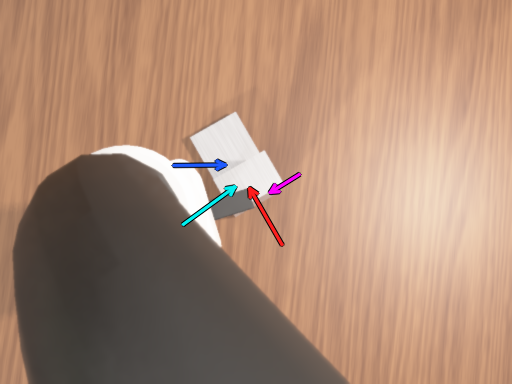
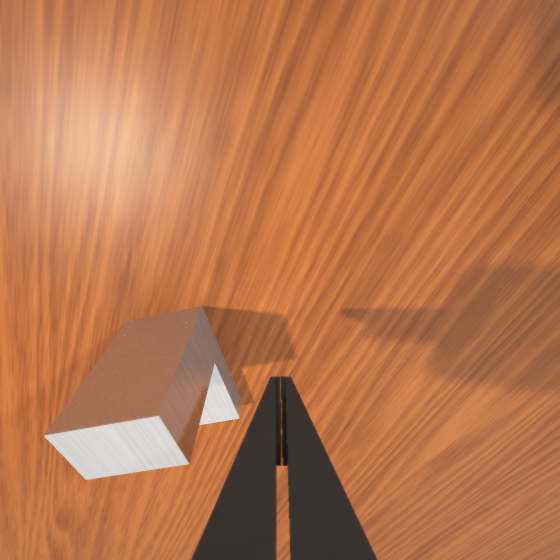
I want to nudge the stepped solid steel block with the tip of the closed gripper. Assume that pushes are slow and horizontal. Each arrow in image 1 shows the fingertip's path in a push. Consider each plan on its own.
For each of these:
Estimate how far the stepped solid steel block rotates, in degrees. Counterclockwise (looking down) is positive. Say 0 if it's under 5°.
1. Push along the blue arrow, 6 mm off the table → -23
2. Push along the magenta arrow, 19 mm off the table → -28
